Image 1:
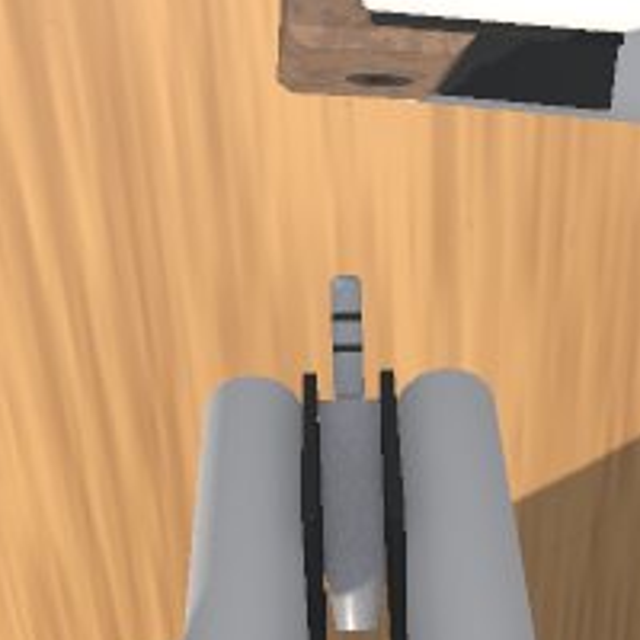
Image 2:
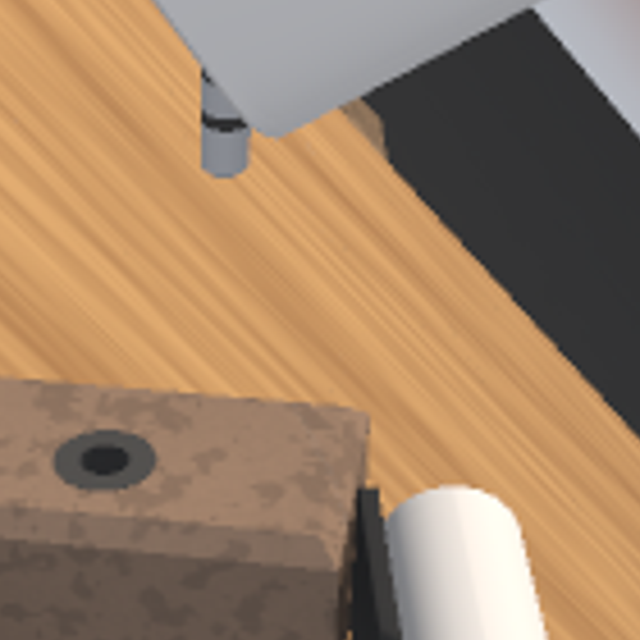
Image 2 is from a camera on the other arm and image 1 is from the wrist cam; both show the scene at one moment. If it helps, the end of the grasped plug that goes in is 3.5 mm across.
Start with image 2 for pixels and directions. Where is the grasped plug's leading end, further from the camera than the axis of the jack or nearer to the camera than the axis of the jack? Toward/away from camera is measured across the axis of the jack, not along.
further

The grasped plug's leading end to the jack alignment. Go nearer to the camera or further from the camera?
nearer
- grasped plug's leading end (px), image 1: (345, 276)
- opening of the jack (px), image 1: (379, 80)
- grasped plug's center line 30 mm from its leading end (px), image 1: (353, 540)
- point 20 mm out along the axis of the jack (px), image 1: (372, 249)
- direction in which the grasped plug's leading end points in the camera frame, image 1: [-0.03, -1.00, 0.00]
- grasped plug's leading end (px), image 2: (224, 168)
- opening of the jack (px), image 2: (104, 460)
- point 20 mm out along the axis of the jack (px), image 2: (96, 235)
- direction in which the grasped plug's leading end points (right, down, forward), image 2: [0.03, 0.71, 0.70]
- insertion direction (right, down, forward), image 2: [0.05, 0.76, 0.64]
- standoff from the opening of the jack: 24.0 mm
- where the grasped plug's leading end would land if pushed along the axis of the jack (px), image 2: (223, 443)
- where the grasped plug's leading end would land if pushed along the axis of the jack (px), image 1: (354, 64)

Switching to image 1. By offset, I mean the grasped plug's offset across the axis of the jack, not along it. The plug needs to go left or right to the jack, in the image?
Right

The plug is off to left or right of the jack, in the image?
Left
